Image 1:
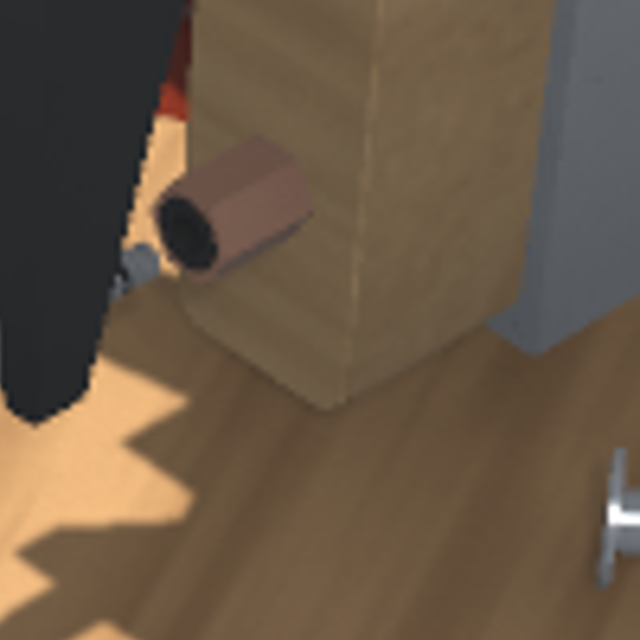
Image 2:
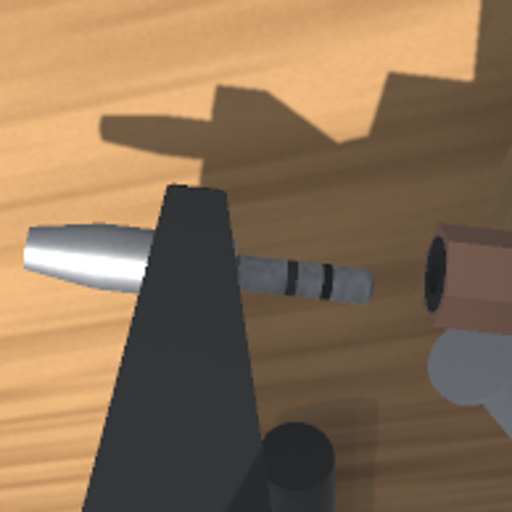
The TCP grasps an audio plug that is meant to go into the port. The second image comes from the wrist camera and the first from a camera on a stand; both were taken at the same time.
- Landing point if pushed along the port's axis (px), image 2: (432, 294)
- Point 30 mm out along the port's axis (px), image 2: (135, 239)
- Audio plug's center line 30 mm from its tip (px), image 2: (71, 253)
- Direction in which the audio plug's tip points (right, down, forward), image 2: [0.99, 0.12, 0.03]
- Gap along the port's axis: 6.1 mm
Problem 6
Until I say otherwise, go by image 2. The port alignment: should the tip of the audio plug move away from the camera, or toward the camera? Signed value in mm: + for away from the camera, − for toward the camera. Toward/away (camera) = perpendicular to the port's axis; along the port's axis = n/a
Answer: -0.3
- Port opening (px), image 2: (435, 274)
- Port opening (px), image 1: (187, 234)
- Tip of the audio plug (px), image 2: (371, 287)
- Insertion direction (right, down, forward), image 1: [0.74, -0.47, 0.49]
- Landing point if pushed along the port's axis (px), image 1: (199, 229)
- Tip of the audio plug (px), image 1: (151, 256)
